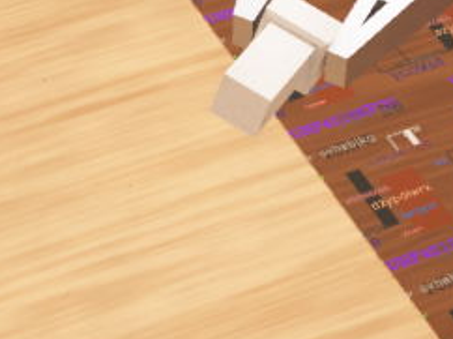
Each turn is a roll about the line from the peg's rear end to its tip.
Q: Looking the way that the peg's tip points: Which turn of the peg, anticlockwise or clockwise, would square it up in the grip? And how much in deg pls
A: clockwise, 11 degrees
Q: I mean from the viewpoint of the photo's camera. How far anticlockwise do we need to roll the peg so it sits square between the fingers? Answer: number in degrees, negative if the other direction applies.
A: 11
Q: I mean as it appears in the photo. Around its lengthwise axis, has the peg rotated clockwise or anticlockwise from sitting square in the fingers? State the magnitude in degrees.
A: clockwise, 11 degrees
